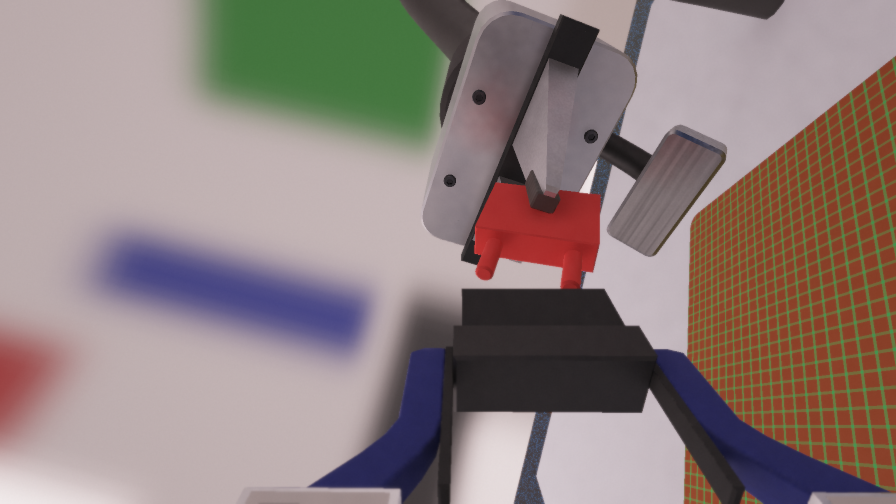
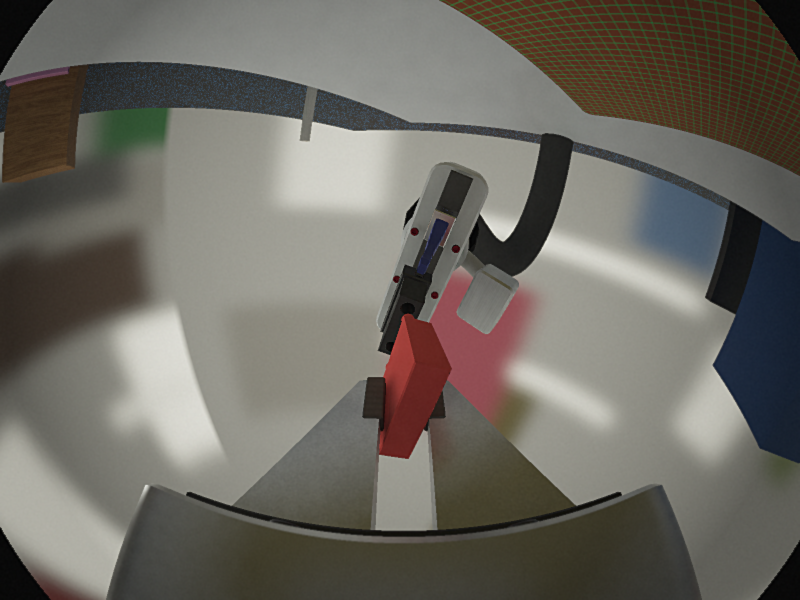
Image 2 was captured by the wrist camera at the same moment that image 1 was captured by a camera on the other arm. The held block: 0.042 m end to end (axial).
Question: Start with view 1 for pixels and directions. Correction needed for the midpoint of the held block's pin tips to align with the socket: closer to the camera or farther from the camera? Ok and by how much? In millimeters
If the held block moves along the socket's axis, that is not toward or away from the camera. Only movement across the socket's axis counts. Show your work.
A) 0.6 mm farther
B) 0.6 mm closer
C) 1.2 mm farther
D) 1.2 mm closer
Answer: View 1: tip at (525, 281), socket at (530, 306)
View 2: tip at (399, 343), socket at (399, 329)
Let g be the gap along the axis, d the offset away from view 1's camera, and s the offset to the right in view 1
s ≈ 0.3 mm
In view 1 it looks 5.9 mm out along the axis: 0.58 g - 0.81 d = 5.9
In view 2 it looks 1.2 mm across the axis (right is positive): -0.92 d + 0.4 s = 1.2
Solving: g = 8.5 mm, d = -1.2 mm
So: C
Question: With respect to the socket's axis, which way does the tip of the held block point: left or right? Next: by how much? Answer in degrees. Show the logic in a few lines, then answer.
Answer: Tip at (525, 281)
30 mm back along its center line: (540, 219)
If it were straight, that would be at (512, 229)
The difference has a component of 29.9 px right
At about 3.42 px/mm, that's 29.9 / 3.42 = 8.7 mm
Its tail end leans asin(8.7 / 30) = 17° that way, so its tip points left
So: left, 17°
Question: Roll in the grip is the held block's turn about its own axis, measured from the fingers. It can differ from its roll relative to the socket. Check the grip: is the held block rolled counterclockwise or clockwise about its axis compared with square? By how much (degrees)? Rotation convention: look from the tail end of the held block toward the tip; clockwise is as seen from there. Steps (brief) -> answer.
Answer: Across its tip, its midline runs from (474, 273) to (579, 291)
Square in the fingers, that would run from (477, 260) to (574, 302)
So it's rolled about 18° clockwise
So: clockwise, 18°
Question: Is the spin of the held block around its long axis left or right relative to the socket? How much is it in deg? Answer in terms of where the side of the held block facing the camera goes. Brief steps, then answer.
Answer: Across its tip, its midline runs from (474, 273) to (579, 291)
Matched to the socket, that would run from (474, 274) to (580, 290)
So it's rolled about 1° right
So: right, 1°
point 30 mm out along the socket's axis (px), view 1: (515, 246)
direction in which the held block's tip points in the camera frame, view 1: [-0.28, 0.55, -0.78]
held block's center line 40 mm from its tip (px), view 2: (410, 412)
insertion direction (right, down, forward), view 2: [0.13, -0.50, 0.86]
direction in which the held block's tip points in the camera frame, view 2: [-0.09, -0.31, 0.95]
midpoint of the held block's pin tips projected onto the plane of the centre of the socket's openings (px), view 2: (402, 330)
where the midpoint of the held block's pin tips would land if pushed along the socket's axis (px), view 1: (531, 301)
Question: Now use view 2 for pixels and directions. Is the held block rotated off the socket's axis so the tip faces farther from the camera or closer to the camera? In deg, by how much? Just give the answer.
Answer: farther, 14°
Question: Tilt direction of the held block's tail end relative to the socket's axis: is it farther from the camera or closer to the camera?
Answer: closer
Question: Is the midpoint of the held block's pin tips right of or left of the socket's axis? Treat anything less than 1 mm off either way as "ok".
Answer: right
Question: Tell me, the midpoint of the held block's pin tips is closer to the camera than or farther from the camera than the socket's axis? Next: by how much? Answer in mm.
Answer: farther, 0.2 mm
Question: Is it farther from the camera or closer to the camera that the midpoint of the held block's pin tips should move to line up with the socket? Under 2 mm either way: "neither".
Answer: neither
